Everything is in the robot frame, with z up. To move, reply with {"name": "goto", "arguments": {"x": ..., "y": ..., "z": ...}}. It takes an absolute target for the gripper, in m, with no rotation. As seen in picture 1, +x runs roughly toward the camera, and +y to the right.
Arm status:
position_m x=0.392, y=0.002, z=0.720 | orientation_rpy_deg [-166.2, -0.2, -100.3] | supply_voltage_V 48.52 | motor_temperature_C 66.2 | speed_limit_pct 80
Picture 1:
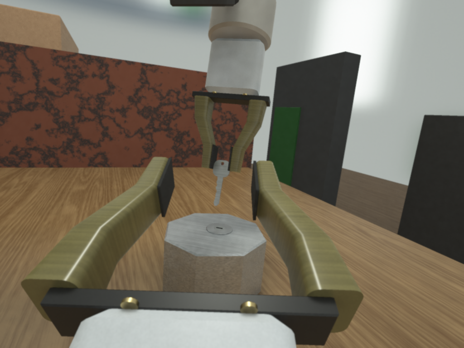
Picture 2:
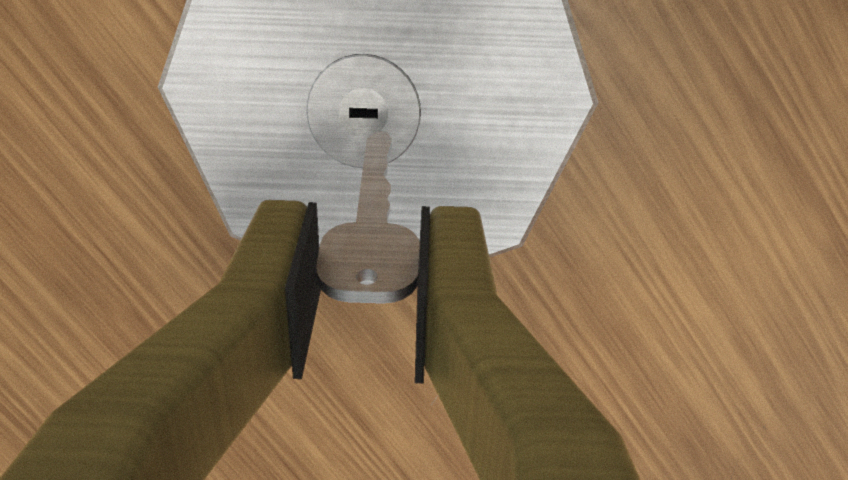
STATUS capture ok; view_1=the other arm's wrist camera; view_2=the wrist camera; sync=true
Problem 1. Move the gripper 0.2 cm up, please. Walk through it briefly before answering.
Now at x=0.392, y=0.002, z=0.720
Move by x=0.000, y=0.000, z=0.002
x: 0.392 + 0.000 = 0.392
y: 0.002 + 0.000 = 0.002
z: 0.720 + 0.002 = 0.722
So: {"name": "goto", "arguments": {"x": 0.392, "y": 0.002, "z": 0.722}}
